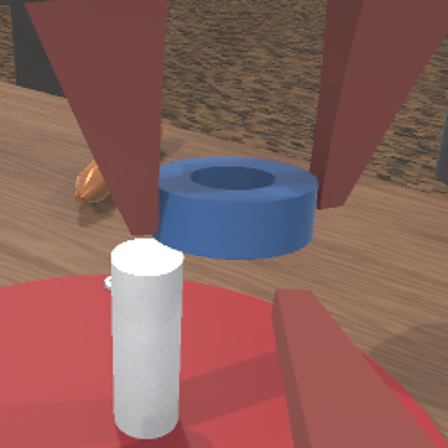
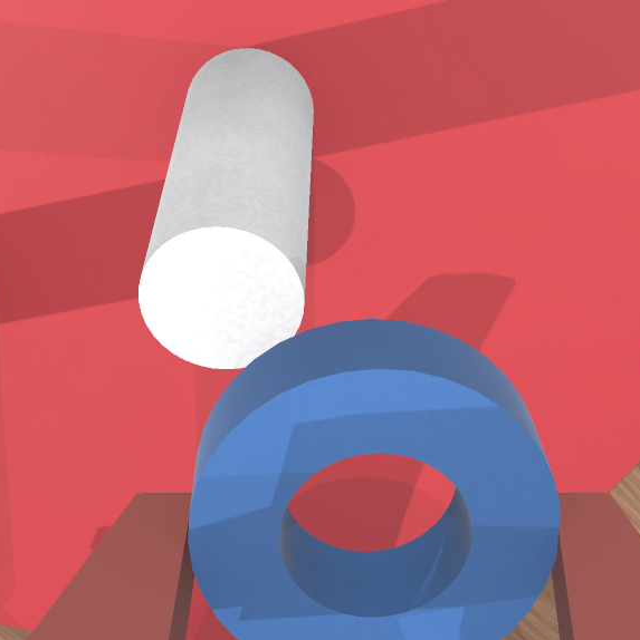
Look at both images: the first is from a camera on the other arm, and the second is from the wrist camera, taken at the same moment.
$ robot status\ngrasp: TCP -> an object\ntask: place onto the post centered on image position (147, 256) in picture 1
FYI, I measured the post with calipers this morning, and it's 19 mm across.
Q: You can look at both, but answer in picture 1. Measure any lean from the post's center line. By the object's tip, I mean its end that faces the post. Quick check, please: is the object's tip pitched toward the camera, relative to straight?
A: Yes

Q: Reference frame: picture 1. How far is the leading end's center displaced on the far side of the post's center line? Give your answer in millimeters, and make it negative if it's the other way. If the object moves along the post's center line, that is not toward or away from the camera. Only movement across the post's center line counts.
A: -9.5
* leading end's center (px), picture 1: (229, 230)
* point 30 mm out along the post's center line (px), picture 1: (147, 149)
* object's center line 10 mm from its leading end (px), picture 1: (231, 189)
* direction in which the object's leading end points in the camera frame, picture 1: [0.00, 0.93, 0.36]
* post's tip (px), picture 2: (221, 300)
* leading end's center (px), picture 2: (369, 476)
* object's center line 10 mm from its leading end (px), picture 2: (374, 522)
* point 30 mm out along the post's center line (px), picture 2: (197, 461)
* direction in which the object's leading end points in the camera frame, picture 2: [-0.07, -0.46, 0.89]
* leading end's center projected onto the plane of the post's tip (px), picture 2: (367, 405)
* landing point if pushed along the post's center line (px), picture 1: (226, 278)

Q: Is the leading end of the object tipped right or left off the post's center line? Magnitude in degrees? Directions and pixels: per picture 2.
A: left, 2 degrees
